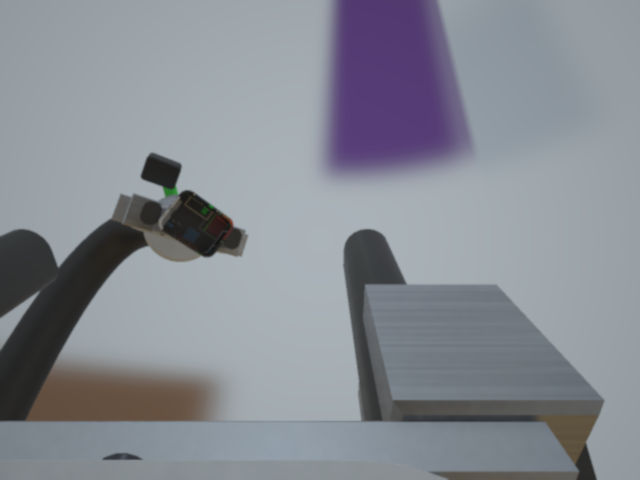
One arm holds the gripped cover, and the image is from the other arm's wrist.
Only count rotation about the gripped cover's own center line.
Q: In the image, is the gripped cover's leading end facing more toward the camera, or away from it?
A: Toward

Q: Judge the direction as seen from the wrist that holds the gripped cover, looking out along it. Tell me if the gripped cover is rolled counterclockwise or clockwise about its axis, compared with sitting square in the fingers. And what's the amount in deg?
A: Counterclockwise, 17.3 degrees
